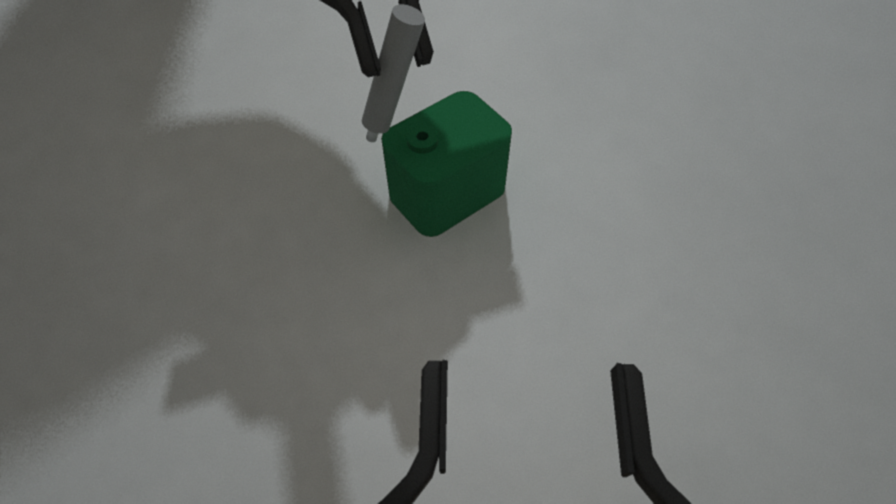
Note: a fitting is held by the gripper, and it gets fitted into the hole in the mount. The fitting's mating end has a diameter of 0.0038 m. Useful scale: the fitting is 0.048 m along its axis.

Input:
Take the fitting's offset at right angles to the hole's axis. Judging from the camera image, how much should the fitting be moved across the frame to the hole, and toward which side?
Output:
17.7 mm toward the right
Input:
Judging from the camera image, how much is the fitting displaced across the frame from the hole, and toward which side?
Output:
17.7 mm toward the left
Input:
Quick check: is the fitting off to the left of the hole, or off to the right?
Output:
It's off to the left.
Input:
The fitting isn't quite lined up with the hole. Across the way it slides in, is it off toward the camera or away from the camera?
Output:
toward
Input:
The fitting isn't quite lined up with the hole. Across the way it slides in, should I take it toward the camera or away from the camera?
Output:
away
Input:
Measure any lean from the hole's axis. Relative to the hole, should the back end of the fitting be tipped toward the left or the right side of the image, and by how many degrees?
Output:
Toward the left side, 19 degrees
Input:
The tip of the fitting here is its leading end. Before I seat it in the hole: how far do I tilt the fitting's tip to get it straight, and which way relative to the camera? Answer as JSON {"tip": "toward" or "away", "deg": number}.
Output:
{"tip": "away", "deg": 3}
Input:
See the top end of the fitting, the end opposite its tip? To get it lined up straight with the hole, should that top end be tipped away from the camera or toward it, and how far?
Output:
Toward the camera, 3 degrees.
